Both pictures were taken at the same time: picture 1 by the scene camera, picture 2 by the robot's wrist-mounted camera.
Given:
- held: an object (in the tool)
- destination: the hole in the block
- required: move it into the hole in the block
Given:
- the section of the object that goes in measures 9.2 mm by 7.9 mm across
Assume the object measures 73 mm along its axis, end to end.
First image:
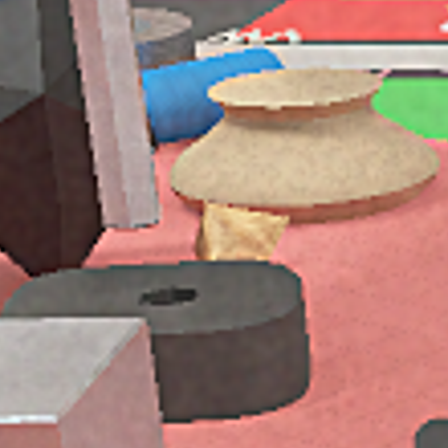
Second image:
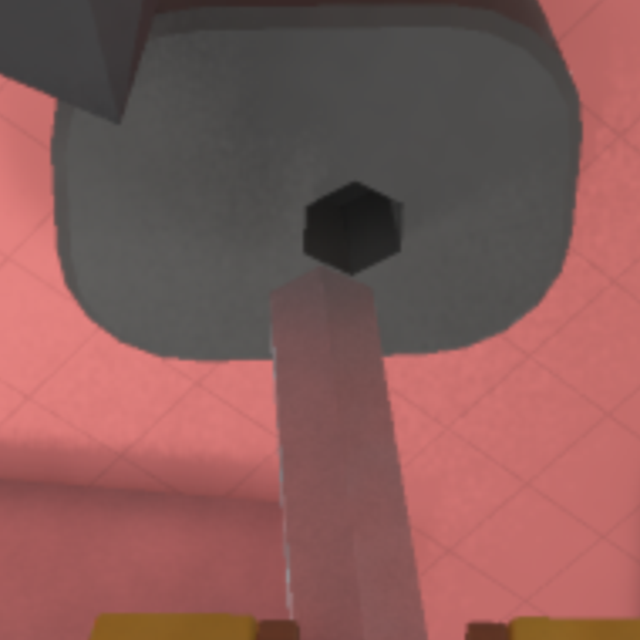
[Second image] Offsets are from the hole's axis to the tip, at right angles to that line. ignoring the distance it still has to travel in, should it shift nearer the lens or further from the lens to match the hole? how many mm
further from the lens, 0.8 mm

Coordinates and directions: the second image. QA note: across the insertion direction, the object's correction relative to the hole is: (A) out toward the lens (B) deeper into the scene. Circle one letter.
B

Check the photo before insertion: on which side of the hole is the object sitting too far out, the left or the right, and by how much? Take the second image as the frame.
The left, 3.6 mm

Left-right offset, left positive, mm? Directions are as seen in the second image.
3.6 mm

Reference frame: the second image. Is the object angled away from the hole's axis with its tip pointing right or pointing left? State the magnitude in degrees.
0°

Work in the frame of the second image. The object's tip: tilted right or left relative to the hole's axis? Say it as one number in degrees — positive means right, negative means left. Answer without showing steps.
0

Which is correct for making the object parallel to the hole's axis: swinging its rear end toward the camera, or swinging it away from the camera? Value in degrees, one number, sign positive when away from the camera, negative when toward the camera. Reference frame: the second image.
1
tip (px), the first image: (133, 223)
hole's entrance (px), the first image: (168, 296)
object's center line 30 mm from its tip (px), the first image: (103, 23)
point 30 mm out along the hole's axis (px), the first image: (141, 101)
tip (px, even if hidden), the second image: (320, 309)
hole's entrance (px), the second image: (353, 229)
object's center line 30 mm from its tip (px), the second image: (352, 592)
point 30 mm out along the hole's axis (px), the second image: (393, 471)
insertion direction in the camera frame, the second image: [-0.08, -0.44, 0.89]
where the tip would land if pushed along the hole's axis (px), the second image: (310, 227)
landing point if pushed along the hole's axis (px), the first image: (144, 297)
